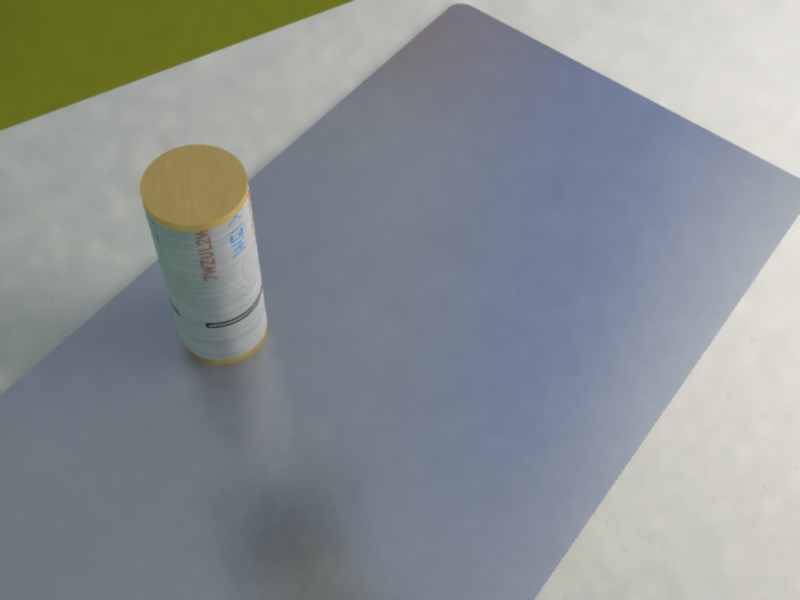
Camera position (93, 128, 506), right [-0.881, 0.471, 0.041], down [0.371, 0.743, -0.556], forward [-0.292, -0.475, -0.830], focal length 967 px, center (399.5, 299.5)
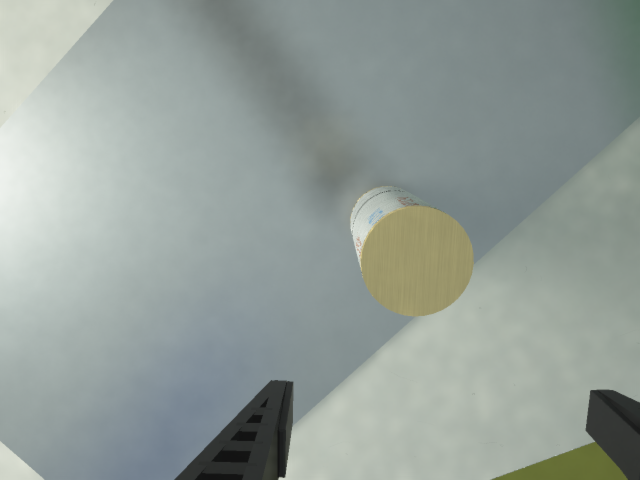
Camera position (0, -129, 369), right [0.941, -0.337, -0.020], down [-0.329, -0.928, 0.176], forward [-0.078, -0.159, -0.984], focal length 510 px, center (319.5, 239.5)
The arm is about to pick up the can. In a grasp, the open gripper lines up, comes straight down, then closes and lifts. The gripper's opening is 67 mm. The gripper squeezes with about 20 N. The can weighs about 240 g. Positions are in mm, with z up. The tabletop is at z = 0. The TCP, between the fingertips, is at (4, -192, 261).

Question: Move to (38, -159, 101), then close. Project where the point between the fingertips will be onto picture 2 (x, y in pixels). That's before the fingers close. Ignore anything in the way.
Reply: (418, 178)

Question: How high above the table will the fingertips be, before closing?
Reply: 101 mm

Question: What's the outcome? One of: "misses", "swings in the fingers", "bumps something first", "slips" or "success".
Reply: misses

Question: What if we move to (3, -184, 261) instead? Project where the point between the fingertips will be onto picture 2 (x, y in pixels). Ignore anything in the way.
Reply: (424, 374)

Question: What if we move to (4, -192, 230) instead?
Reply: (417, 352)

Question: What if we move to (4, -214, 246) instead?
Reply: (452, 450)

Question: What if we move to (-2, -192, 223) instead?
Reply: (395, 349)

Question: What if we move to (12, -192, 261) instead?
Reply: (473, 395)

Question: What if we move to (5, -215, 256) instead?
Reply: (468, 477)

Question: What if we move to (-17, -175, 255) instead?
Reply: (328, 357)
